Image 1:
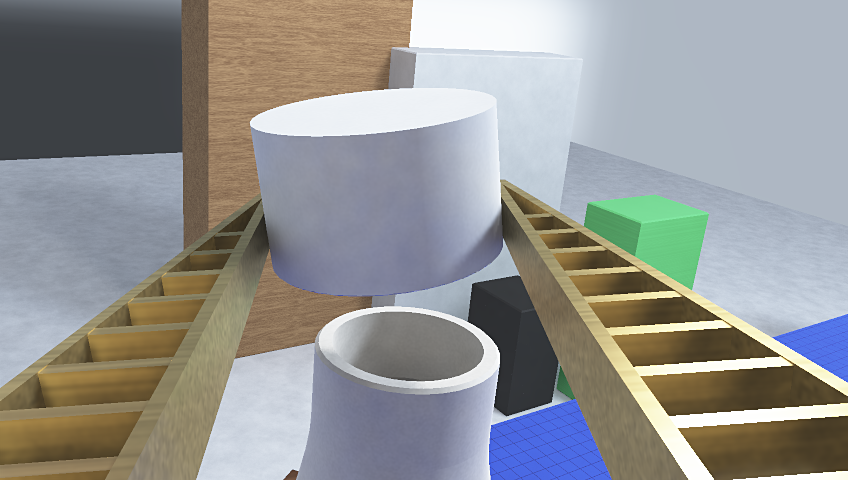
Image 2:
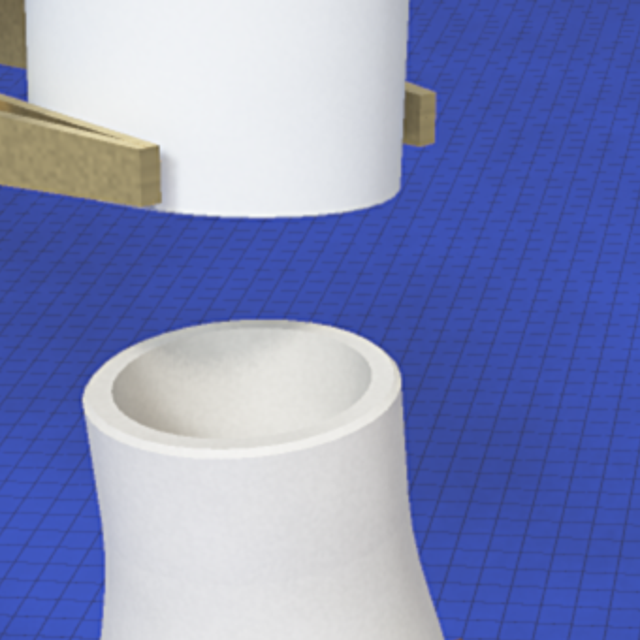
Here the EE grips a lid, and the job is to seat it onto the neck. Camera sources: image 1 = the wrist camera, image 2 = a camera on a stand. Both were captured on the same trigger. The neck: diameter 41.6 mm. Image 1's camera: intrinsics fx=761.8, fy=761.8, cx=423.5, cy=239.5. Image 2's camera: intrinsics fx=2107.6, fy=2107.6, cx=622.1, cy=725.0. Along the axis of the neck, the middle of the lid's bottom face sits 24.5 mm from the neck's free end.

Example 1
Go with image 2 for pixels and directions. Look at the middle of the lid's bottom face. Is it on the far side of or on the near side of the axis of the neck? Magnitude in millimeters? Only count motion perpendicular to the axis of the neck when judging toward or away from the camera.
far side, 9.8 mm
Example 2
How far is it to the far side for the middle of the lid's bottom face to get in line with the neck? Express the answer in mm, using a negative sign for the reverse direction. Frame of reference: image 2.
-9.8
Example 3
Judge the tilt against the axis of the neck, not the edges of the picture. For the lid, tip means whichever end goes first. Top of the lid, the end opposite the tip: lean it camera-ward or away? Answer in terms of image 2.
Camera-ward
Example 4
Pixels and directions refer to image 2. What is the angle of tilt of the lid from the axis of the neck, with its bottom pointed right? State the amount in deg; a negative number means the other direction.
-7
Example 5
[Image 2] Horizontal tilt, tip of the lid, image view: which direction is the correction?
Right
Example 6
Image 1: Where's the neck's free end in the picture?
[408, 343]
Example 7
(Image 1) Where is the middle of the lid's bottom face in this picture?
[388, 249]
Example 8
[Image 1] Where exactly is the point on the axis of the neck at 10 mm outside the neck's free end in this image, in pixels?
[412, 302]
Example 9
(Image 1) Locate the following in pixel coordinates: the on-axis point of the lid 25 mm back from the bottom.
[375, 128]
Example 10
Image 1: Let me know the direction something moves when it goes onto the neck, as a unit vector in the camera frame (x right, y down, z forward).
[-0.09, 0.94, 0.32]
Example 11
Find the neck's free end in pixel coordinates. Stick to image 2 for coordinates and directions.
[242, 380]
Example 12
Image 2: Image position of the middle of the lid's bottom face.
[218, 174]
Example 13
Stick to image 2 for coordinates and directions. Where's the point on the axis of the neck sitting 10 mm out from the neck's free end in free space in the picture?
[234, 309]
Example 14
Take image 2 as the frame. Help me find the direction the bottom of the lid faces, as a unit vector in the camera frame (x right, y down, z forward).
[-0.09, 0.89, 0.44]
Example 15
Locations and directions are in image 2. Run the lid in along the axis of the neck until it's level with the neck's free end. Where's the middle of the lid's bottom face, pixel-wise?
[237, 350]
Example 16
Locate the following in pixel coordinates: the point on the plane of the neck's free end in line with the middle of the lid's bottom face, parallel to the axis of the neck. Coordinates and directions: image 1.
[379, 357]
